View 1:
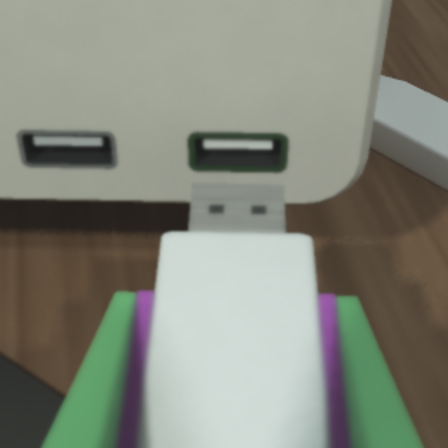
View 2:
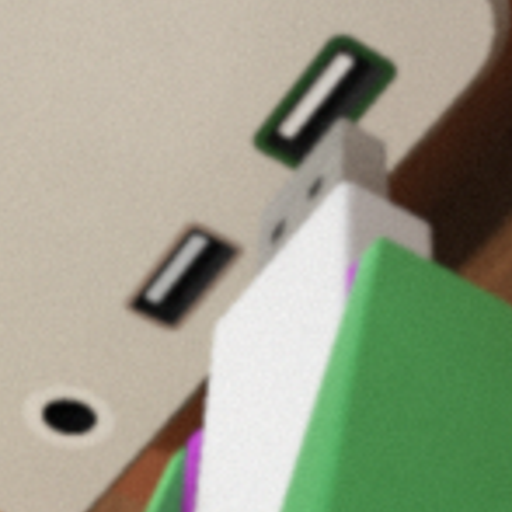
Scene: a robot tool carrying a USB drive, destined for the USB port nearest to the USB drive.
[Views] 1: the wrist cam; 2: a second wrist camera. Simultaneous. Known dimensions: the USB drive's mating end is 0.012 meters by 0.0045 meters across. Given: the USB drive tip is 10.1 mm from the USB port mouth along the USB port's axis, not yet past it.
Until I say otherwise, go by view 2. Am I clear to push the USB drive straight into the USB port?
Yes. It's lined up and straight, so slide it straight in.

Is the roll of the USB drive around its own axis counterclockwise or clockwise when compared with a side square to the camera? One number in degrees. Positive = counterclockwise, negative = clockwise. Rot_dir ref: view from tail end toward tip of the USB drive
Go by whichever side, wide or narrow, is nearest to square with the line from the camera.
-33
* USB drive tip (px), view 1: [237, 196]
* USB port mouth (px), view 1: [237, 152]
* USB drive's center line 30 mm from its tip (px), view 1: [235, 367]
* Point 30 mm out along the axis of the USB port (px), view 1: [235, 300]
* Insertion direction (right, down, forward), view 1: [0.02, -0.69, 0.72]
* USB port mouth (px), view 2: [323, 106]
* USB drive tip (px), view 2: [322, 178]
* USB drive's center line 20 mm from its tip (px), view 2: [317, 352]
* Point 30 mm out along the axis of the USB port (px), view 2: [315, 351]
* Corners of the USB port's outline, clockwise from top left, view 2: [340, 42], [387, 70], [306, 166], [261, 141]
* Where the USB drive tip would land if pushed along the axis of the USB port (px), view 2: [324, 106]
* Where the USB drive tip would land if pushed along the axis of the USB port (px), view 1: [238, 153]
